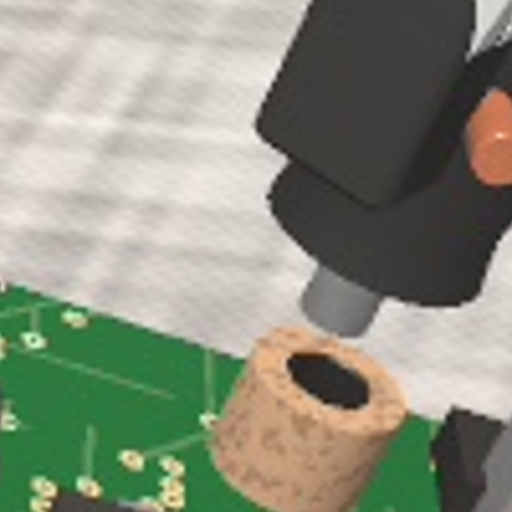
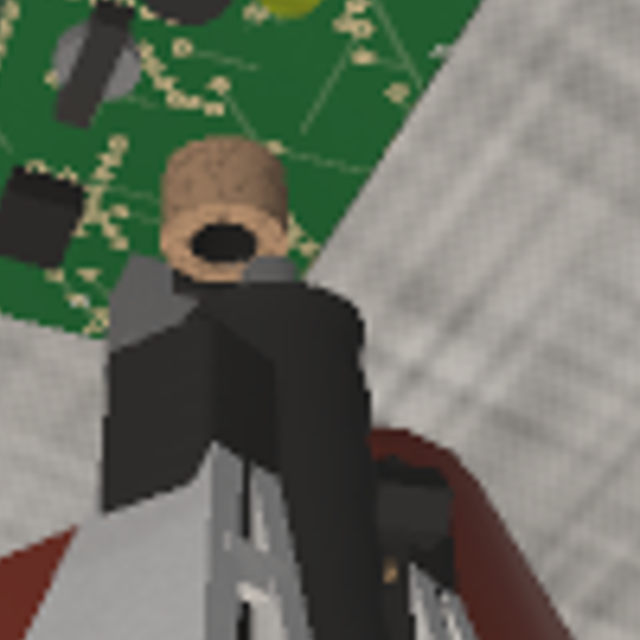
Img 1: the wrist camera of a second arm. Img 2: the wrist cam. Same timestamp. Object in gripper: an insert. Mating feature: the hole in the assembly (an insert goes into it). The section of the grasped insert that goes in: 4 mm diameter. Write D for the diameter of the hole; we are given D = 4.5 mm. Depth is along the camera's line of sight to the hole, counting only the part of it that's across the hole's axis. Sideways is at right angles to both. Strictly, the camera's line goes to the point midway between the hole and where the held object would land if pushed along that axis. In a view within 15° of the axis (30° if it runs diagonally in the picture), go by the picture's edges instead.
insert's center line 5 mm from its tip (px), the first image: [373, 241]

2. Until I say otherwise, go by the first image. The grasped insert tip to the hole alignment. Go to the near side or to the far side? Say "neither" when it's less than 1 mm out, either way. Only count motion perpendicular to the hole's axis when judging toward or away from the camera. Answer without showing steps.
near side

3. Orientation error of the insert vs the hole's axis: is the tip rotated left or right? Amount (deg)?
0 degrees
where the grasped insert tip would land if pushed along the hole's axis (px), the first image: [318, 344]
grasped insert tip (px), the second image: [269, 271]
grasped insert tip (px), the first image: [332, 317]
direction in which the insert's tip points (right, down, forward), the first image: [-0.33, 0.76, 0.56]
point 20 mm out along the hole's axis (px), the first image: [501, 59]
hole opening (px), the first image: [329, 379]
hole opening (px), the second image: [224, 244]
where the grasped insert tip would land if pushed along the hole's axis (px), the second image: [269, 250]
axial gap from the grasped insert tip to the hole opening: 1.9 mm
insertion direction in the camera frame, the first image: [-0.31, 0.74, 0.59]
